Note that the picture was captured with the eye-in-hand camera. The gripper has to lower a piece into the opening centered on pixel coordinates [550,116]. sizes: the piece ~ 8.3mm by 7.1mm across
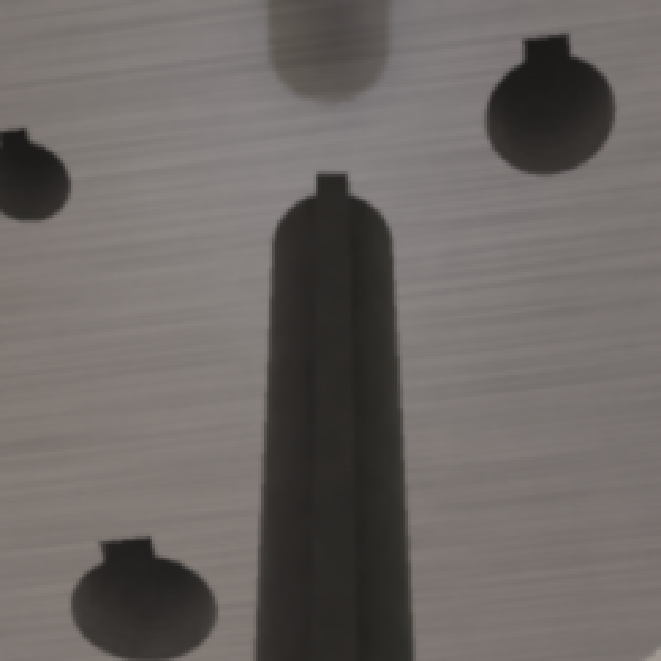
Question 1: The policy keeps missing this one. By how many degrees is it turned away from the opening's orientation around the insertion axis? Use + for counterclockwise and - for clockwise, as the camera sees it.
-7°
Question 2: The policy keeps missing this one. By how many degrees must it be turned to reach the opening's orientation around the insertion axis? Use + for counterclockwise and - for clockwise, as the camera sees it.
7°
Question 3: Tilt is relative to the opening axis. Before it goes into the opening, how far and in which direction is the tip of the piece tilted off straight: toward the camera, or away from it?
6° away from the camera
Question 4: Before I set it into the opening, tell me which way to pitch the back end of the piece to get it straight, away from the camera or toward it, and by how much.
Away from the camera by 6°
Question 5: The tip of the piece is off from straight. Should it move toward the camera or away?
toward
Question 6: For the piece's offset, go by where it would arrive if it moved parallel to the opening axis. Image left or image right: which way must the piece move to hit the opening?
Image right
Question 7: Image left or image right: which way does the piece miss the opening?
Image left
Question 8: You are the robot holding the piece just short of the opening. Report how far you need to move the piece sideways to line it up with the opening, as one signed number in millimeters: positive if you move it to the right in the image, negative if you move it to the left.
+13.9 mm
